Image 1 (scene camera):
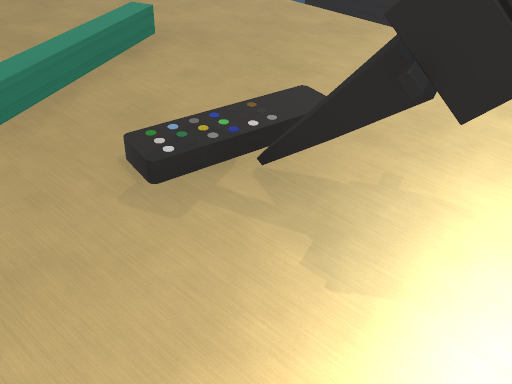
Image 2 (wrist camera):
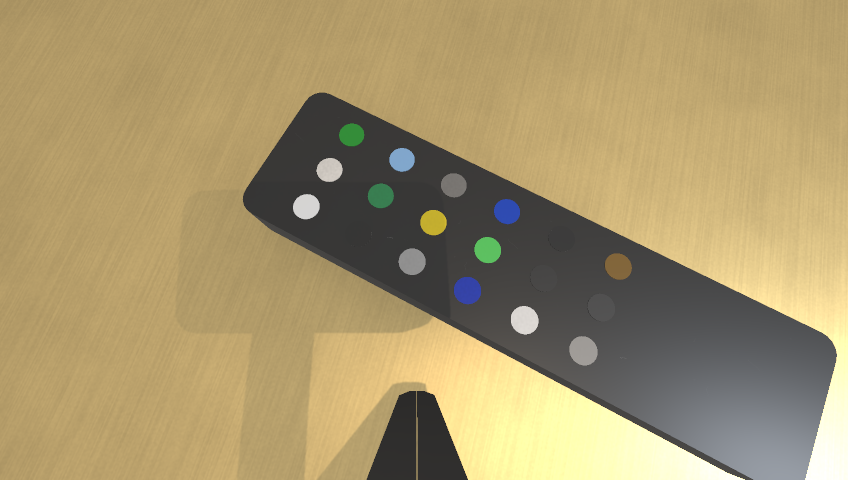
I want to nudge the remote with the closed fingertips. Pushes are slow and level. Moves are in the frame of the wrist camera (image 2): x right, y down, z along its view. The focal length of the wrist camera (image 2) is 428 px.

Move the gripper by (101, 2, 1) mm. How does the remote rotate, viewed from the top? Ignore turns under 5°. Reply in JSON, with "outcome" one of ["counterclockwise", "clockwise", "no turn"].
{"outcome": "counterclockwise"}
